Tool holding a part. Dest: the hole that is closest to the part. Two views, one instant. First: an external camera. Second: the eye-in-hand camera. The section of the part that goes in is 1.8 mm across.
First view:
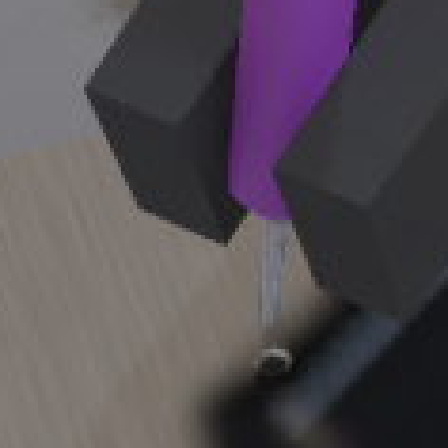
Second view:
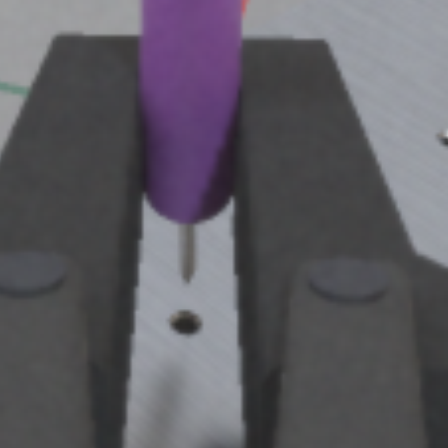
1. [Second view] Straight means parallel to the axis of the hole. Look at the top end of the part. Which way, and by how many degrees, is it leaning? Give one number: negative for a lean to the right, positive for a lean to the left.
+4.2°
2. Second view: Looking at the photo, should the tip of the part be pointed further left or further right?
It should be pointed further left.
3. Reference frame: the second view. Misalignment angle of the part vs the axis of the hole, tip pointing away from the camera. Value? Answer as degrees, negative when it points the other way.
16.8
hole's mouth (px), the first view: [272, 361]
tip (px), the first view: [265, 333]
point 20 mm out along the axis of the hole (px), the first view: [232, 196]
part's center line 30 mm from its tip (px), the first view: [296, 31]
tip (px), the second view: [186, 283]
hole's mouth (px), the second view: [185, 322]
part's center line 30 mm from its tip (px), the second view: [190, 70]
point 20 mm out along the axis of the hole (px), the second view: [210, 144]
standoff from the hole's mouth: 4.1 mm
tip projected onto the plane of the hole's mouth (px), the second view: [181, 319]
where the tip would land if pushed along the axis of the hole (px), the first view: [273, 366]
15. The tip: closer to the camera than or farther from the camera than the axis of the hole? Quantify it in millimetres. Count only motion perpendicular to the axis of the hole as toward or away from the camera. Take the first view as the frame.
closer, 0.5 mm
